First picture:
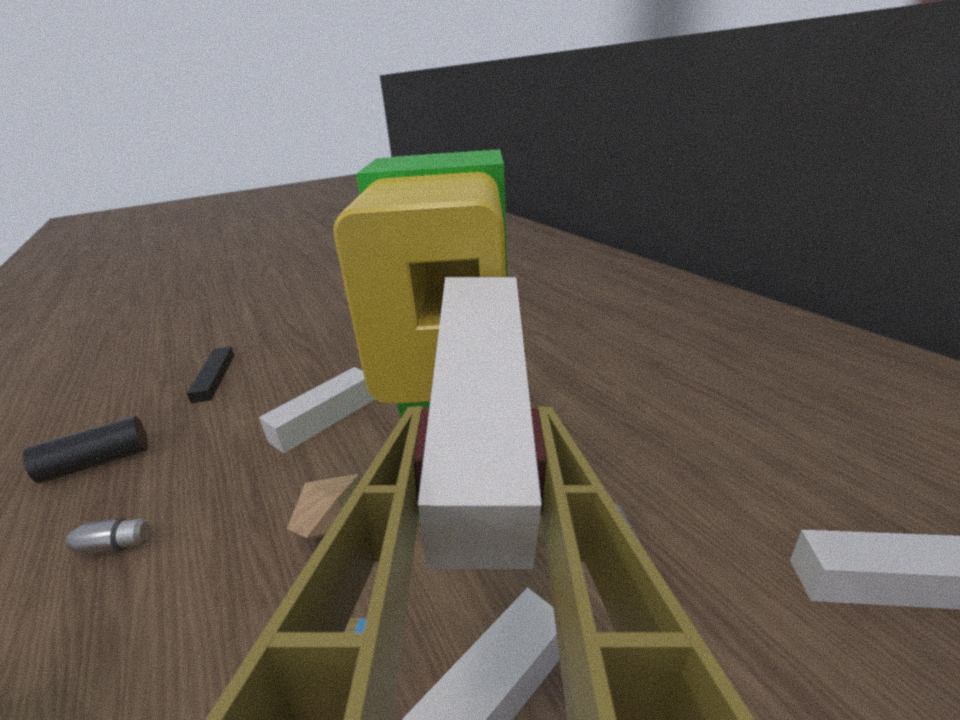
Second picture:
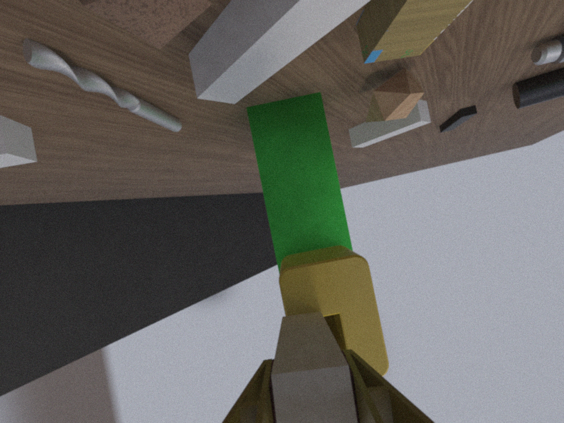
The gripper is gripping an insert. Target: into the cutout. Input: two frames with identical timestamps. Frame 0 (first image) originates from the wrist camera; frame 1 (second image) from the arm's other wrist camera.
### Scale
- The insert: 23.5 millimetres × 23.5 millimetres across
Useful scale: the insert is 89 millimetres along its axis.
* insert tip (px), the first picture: (480, 307)
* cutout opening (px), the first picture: (447, 295)
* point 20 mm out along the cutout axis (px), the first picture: (443, 319)
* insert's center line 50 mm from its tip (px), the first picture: (480, 407)
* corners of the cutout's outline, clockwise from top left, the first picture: (408, 264), (478, 260), (483, 324), (417, 327)
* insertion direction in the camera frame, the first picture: [0.00, -0.50, 0.87]
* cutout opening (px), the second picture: (324, 337)
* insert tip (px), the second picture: (304, 334)
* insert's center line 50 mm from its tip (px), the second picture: (308, 364)
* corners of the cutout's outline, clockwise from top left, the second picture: (301, 321), (339, 314), (347, 352), (308, 360)
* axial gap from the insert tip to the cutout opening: 2.0 mm
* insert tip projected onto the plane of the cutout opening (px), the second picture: (304, 333)
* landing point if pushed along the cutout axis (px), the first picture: (480, 305)
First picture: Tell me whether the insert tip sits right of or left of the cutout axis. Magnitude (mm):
right, 12.0 mm
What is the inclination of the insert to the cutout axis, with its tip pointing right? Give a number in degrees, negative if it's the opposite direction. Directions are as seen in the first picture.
-0.5
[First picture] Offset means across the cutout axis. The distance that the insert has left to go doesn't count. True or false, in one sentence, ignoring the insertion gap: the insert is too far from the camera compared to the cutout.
True, it is too far from the camera.
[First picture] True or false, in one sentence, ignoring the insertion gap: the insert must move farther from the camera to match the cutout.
False, it must not move farther from the camera.
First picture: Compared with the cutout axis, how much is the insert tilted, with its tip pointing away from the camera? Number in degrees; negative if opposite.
-8.6
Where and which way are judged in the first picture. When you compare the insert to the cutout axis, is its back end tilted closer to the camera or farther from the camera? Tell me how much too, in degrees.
farther, 8.6 degrees
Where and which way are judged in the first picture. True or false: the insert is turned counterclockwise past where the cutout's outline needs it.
False
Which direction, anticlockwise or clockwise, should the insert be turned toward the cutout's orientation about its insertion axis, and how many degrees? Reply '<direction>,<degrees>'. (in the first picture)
anticlockwise,3.7
